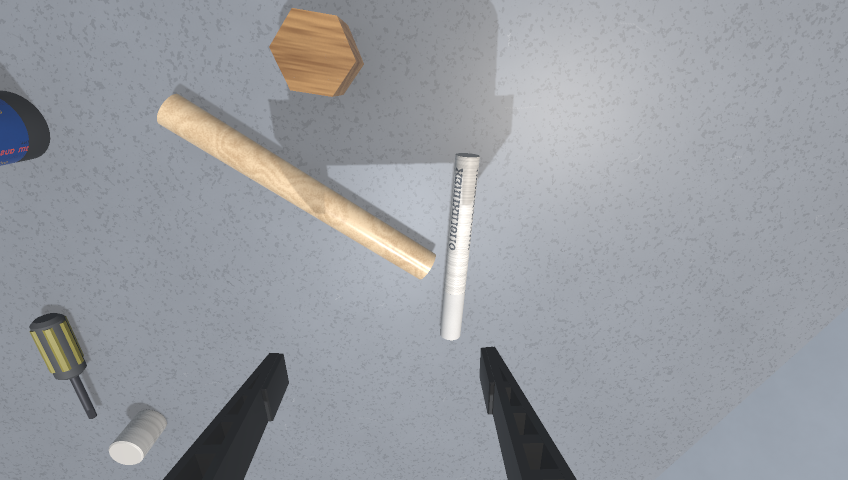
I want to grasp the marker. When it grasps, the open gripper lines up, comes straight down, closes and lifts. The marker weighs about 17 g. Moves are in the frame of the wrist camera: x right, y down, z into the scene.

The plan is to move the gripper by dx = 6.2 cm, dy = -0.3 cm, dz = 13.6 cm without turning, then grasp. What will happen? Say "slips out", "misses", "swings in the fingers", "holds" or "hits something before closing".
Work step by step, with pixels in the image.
Open fingertips: [430, 305] and [534, 302]
Their height above the table: 0.5 cm
Way in: clear.
The fingers overlap it by 1.1 cm from their tips.
Width at the pads: 1.6 cm
Once gripped, the pads press on it head-on.
Weight: about 17 g
Center of mass: [458, 253], 4.4 cm horizontally from the middle of where it's gripped
The pads can hold that.
Answer: holds
